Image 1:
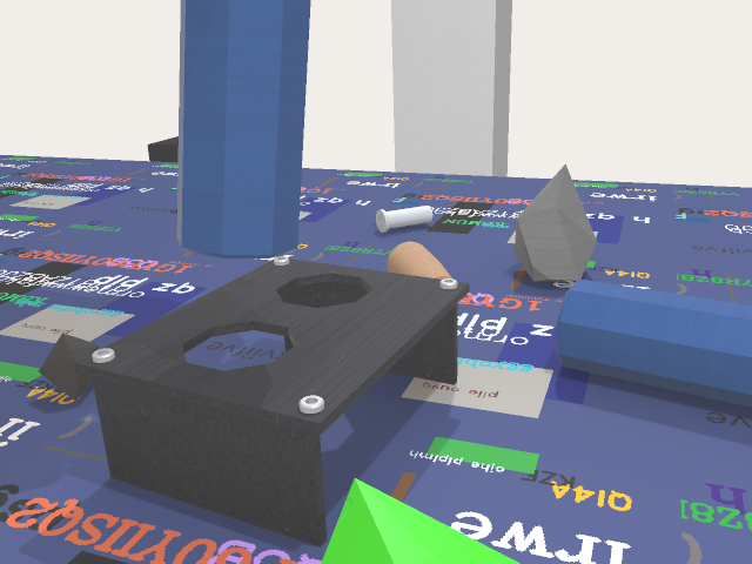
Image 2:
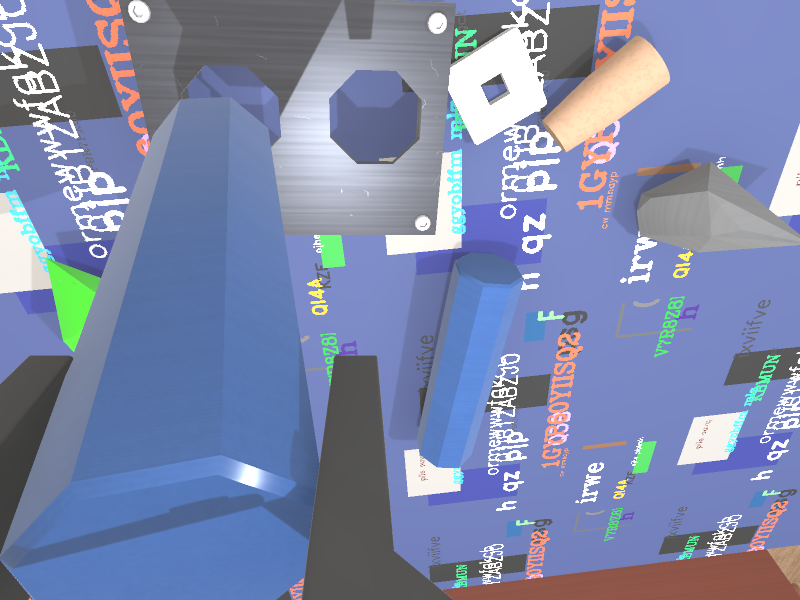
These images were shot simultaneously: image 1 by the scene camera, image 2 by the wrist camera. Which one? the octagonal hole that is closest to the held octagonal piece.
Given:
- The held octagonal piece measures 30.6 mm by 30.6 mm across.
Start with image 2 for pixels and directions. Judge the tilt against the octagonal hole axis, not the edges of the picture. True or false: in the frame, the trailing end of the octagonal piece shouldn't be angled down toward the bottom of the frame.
True
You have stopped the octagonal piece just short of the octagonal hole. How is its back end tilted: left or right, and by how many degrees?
Right, 9°
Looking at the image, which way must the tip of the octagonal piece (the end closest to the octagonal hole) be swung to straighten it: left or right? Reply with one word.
right
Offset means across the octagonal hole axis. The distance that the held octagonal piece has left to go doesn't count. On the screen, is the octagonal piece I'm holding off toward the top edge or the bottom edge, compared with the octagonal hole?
bottom
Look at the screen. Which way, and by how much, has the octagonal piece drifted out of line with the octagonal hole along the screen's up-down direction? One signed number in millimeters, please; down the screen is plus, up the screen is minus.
+2.4 mm
